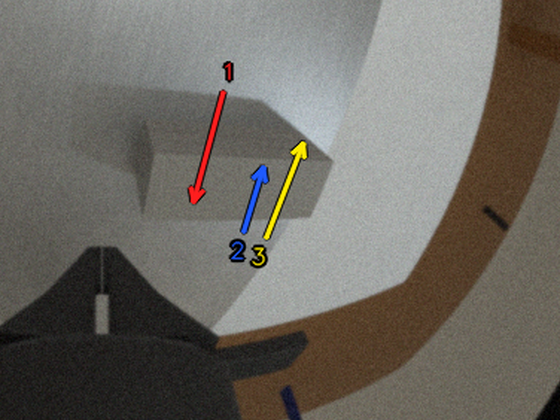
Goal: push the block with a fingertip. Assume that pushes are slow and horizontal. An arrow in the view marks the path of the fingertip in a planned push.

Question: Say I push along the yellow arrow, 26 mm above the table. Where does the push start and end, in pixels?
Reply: From (266, 237) to (303, 143)

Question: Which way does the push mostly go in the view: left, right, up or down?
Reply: up

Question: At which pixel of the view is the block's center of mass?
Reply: (233, 171)

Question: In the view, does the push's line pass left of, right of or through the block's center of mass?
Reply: Right of it

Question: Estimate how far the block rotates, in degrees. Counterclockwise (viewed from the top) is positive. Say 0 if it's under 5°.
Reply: 39
